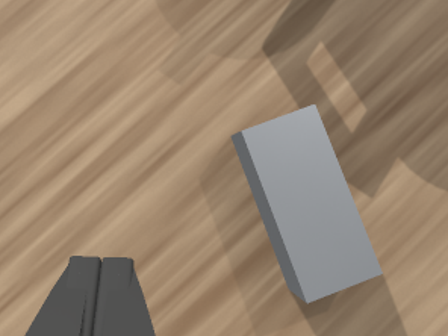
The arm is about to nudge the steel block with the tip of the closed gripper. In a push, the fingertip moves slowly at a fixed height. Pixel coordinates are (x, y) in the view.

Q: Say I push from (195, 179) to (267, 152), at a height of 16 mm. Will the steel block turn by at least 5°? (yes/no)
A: yes
